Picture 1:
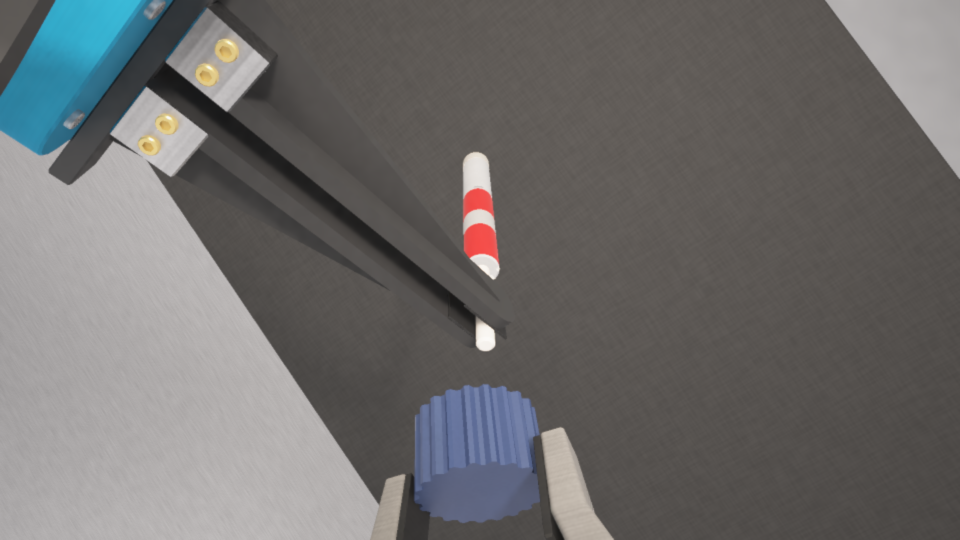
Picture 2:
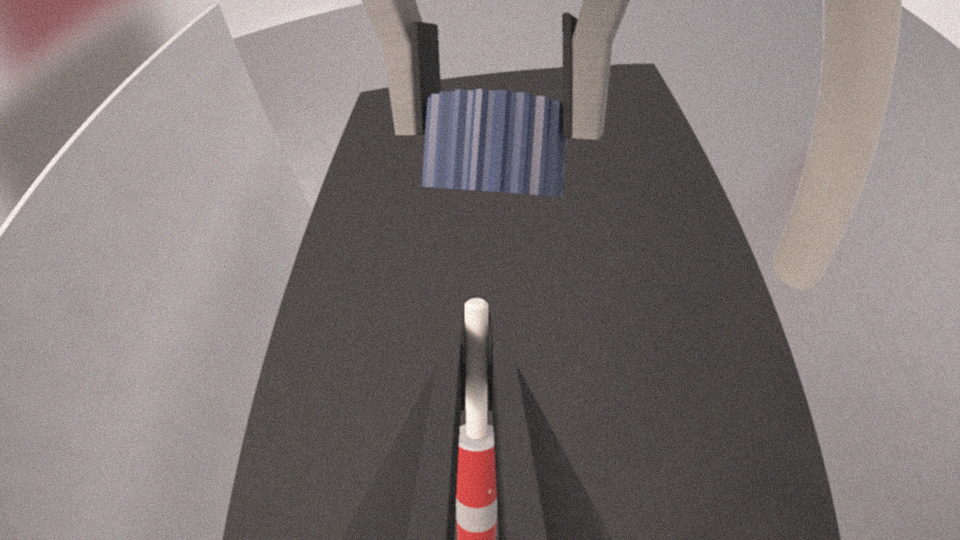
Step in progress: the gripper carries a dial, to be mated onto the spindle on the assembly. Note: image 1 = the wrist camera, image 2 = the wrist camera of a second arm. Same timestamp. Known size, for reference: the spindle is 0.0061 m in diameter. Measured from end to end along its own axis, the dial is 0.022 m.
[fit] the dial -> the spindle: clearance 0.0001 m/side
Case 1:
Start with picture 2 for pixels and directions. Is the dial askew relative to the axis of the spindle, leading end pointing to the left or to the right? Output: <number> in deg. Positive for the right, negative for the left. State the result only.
-4
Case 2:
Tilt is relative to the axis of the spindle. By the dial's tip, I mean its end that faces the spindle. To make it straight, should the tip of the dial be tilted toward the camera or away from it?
The tip should be tilted 9° away from the camera.
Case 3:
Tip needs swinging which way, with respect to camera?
Away from the camera.
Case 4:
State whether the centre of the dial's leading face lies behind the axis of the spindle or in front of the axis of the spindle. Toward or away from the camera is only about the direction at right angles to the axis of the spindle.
in front
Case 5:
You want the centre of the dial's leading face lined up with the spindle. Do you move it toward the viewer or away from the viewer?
away
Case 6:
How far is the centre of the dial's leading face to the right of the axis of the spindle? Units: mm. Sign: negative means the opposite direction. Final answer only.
4
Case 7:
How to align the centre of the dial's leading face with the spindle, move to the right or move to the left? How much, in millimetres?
left, 4 mm
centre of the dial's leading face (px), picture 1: [475, 419]
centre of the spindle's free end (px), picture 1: [485, 345]
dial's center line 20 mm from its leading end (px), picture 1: [481, 488]
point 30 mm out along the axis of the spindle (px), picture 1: [489, 417]
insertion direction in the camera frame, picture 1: [-0.03, -0.55, 0.83]
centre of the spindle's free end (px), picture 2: [476, 301]
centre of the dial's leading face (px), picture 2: [492, 190]
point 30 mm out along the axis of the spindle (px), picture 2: [476, 188]
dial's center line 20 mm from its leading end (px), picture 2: [498, 109]
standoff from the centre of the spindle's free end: 30 mm
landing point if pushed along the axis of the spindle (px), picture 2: [491, 304]
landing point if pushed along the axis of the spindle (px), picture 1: [473, 348]
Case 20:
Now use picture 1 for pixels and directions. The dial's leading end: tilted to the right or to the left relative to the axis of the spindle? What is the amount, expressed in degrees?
left, 3°
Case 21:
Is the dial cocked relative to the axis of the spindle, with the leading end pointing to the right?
no
